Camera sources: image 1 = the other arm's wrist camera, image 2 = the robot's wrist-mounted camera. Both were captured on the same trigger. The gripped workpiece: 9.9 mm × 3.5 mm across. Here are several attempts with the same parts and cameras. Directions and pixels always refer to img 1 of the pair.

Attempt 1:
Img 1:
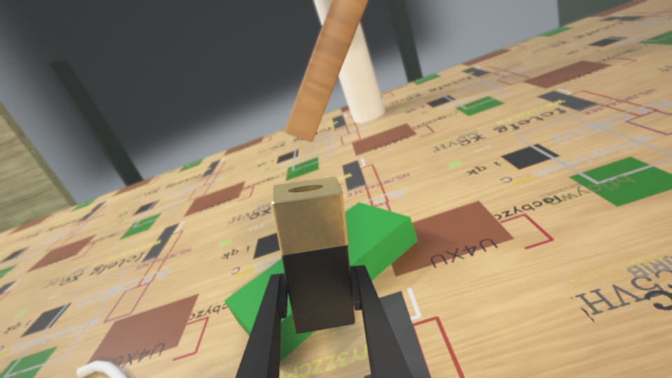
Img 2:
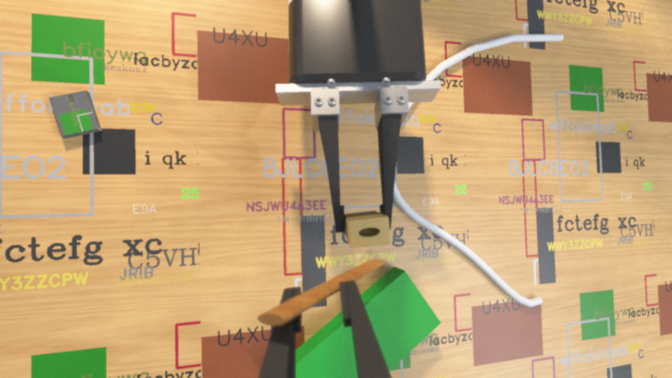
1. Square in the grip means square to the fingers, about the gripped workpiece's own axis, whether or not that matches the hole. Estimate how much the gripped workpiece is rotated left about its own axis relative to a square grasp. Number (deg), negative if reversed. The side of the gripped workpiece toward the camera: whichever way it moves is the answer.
1
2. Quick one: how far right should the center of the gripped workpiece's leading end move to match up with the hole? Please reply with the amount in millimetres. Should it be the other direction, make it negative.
0.1
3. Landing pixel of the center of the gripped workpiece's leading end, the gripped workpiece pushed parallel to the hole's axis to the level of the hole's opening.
(303, 174)
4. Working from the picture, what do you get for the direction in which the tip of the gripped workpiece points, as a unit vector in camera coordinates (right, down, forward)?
[-0.38, 0.86, 0.34]

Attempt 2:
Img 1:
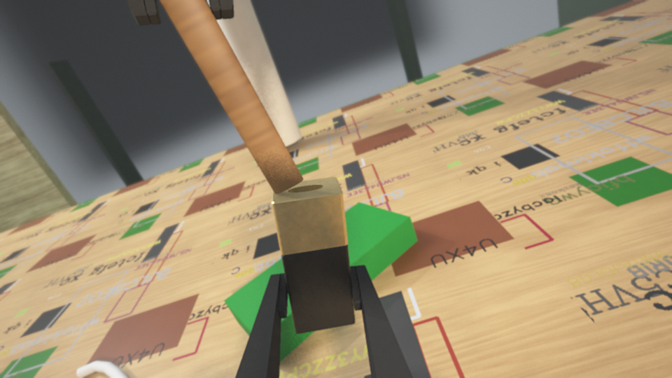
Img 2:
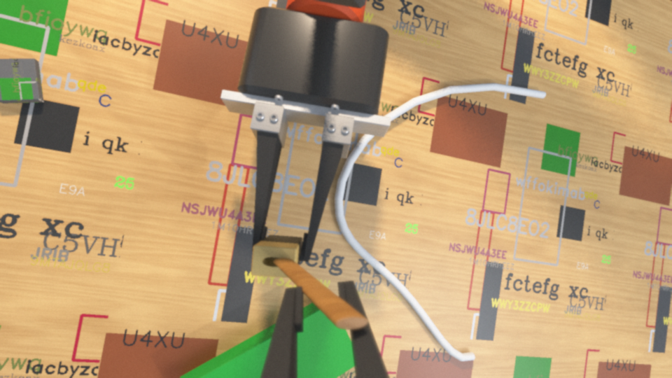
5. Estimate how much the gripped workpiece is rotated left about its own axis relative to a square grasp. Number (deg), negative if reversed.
10
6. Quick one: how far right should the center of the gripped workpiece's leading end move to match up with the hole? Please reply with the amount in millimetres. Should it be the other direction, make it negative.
5.0
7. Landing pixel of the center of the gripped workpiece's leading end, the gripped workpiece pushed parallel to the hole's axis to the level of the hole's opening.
(290, 191)
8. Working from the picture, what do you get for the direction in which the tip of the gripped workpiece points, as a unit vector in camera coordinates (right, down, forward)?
[0.42, 0.82, 0.39]
